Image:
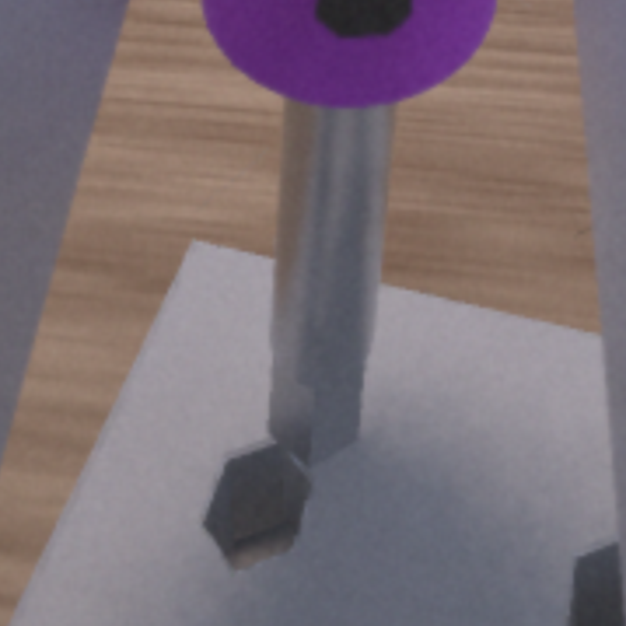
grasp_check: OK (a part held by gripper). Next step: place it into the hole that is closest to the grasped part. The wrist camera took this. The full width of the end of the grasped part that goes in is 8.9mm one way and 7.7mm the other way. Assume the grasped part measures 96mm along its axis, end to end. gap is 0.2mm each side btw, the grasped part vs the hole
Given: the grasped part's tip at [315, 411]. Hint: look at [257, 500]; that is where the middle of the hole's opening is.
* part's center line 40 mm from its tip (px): [345, 46]
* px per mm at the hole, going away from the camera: 13.9
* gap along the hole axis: 5.5 mm
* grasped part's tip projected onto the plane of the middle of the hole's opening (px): [319, 456]
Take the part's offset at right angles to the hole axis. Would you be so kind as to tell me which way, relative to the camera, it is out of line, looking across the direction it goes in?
Away from the camera
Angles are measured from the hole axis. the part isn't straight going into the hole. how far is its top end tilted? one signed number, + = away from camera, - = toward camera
-3°
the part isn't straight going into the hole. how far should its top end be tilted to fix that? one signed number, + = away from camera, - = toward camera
+3°
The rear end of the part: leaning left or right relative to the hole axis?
right
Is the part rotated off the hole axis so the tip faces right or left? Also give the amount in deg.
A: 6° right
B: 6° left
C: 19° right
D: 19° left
B
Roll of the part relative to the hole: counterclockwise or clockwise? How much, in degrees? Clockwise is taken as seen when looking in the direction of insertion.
counterclockwise, 13°
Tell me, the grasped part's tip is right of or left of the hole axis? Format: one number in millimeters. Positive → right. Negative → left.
5.5
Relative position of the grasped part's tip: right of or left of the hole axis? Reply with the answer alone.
right
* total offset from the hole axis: 5.8 mm
